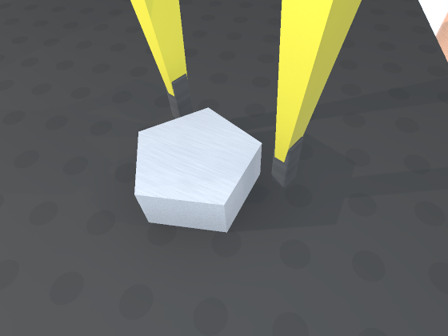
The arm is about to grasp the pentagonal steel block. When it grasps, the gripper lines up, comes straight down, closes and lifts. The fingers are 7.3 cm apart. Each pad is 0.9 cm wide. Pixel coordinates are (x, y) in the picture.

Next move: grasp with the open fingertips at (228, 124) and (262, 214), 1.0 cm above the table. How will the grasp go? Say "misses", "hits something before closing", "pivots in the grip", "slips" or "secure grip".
slips
